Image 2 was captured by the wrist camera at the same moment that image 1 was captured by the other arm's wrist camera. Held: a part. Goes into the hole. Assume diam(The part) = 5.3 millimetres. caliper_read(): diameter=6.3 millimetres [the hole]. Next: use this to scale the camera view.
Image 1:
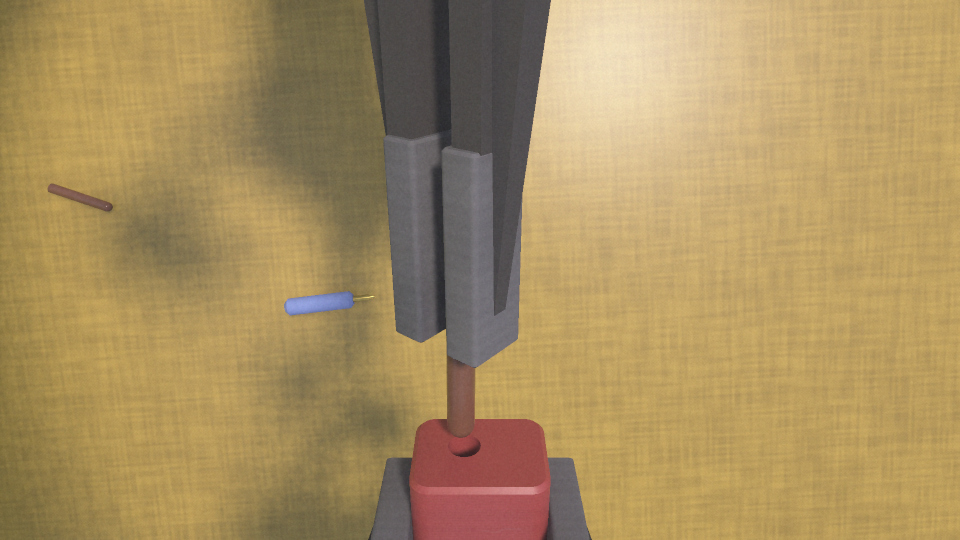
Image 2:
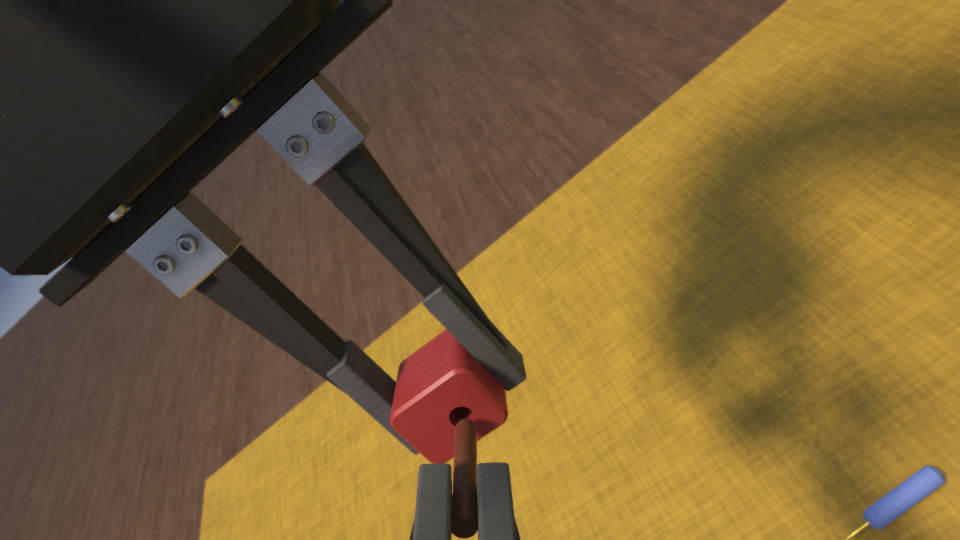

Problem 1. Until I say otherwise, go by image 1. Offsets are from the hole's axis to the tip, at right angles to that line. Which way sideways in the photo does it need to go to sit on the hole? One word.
right
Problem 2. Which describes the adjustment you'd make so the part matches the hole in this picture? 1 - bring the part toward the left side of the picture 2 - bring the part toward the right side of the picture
2
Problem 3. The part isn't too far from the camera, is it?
Yes, it is.
